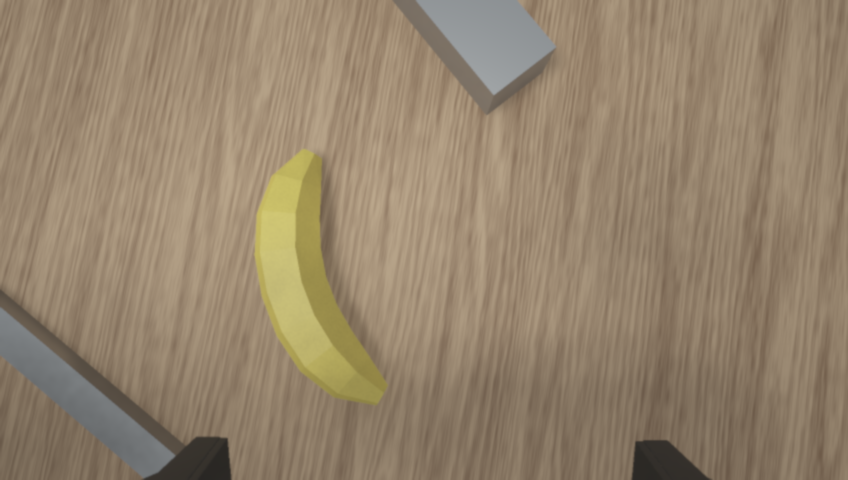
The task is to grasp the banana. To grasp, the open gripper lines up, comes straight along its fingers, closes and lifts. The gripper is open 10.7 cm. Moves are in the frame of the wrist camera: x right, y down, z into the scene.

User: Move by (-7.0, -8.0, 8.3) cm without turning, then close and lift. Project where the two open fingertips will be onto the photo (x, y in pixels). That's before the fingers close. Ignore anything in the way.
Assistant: (159, 203) and (392, 203)

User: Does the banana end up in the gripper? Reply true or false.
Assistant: true
